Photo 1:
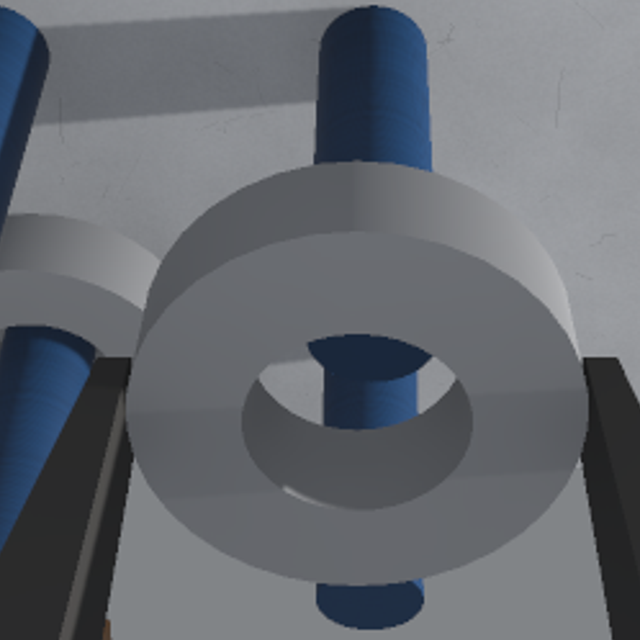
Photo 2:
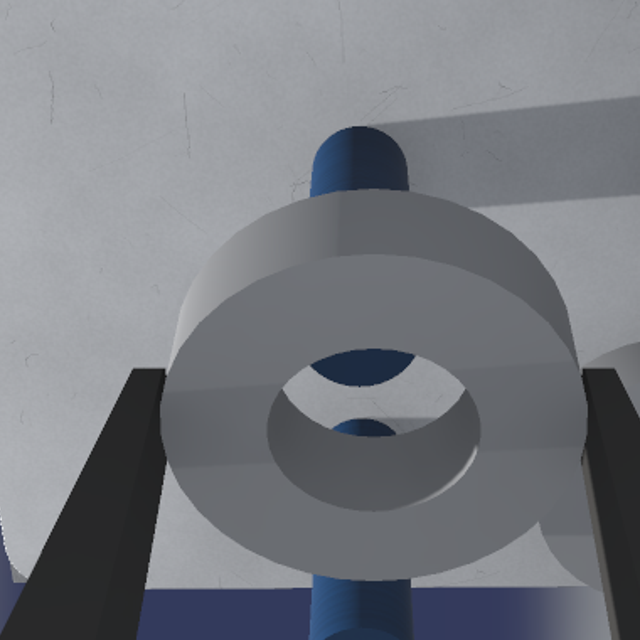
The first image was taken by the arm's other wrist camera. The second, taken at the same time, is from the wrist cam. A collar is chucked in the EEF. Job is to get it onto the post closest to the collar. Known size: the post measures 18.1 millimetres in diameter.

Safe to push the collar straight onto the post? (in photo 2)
Not yet. Tilt the collar's tail end 9 deg nearer to the camera, pivoting on its leading end. Then slide it straight on.
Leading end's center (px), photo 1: (357, 348)
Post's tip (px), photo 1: (372, 336)
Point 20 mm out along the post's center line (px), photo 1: (372, 452)
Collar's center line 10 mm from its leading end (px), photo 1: (357, 397)
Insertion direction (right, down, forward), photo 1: [0.01, -0.72, 0.69]
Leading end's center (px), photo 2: (373, 361)
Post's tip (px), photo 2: (359, 332)
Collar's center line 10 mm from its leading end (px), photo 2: (373, 406)
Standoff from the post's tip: 4.4 mm
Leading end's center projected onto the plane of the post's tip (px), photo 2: (373, 346)
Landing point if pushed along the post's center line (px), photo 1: (357, 324)
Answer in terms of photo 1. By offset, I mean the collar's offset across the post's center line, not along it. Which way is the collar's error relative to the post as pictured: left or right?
Left
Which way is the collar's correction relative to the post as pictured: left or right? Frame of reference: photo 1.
Right
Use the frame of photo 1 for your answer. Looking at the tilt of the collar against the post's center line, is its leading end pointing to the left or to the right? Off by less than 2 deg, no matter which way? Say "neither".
neither
